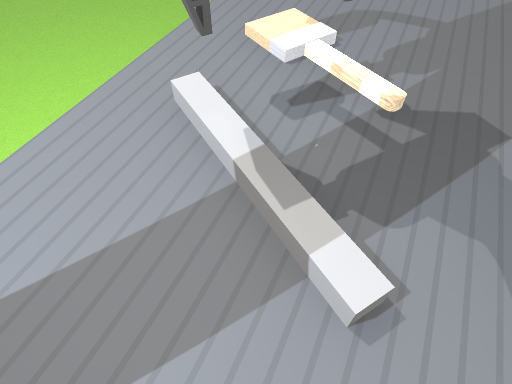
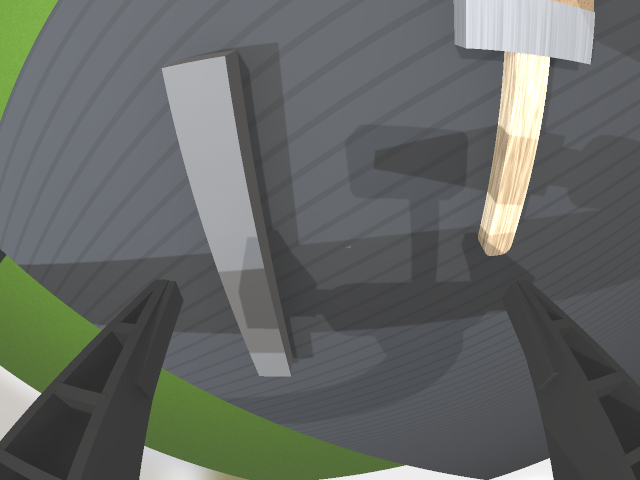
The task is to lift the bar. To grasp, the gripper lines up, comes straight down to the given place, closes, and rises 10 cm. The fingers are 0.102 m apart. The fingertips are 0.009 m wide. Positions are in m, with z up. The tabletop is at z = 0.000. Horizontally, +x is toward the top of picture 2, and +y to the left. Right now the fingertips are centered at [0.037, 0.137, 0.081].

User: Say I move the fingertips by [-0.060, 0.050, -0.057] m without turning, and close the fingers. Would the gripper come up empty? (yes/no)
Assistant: yes

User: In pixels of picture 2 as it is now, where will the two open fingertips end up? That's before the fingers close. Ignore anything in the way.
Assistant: [159, 284] and [337, 289]
